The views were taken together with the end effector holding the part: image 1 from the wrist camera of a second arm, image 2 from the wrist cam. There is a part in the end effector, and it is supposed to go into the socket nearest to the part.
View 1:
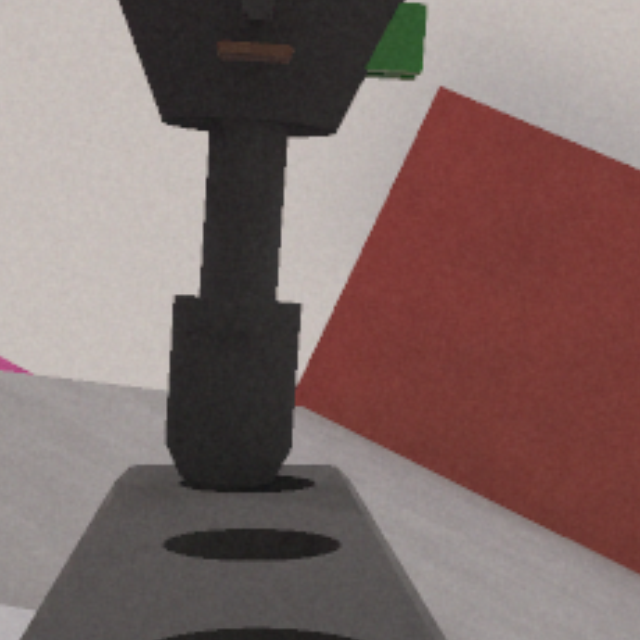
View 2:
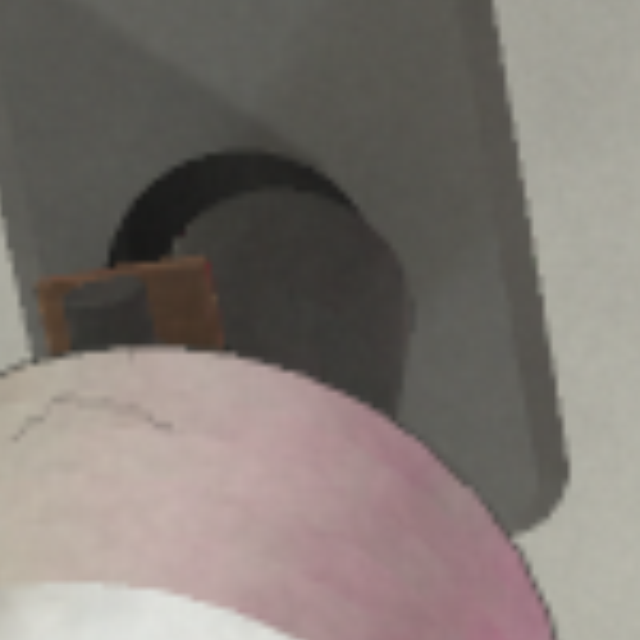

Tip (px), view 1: (226, 477)
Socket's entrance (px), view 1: (247, 483)
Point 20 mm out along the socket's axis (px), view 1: (247, 308)
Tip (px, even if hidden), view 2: (288, 292)
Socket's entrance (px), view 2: (243, 282)
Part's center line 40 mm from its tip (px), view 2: (208, 573)
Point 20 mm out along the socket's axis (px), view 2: (229, 407)
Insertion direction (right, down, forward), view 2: [0.08, -0.32, 0.94]
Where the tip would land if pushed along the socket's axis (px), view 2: (288, 289)
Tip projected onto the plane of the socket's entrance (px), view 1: (226, 482)
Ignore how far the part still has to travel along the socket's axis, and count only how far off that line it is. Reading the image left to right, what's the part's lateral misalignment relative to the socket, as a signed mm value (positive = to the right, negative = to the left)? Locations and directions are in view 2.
+3 mm
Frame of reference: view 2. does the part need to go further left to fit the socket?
yes
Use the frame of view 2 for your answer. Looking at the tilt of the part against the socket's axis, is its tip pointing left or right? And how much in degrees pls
Right, 3.9 deg
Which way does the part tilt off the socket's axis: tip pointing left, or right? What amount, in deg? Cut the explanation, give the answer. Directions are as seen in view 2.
Right, 3.9 deg
